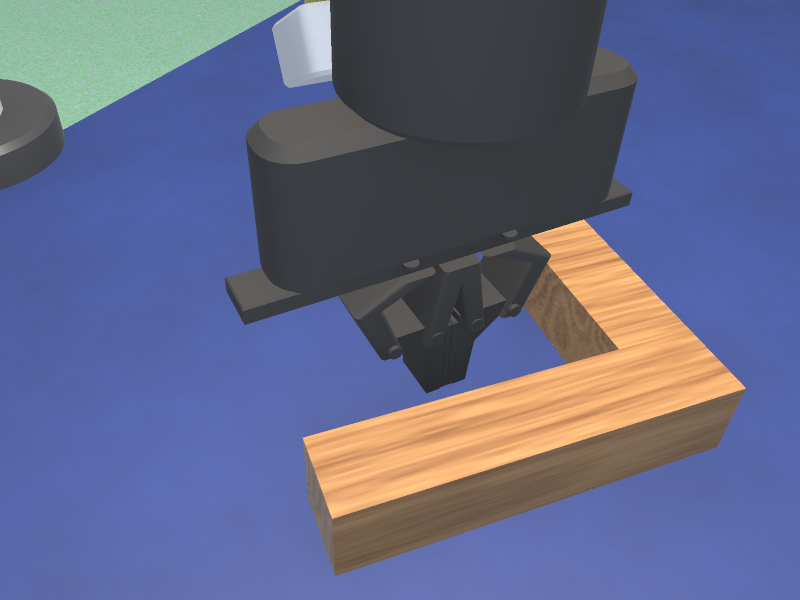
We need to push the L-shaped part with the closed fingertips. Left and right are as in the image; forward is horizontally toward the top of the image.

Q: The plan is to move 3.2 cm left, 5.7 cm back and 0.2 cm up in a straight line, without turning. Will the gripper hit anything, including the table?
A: Yes.
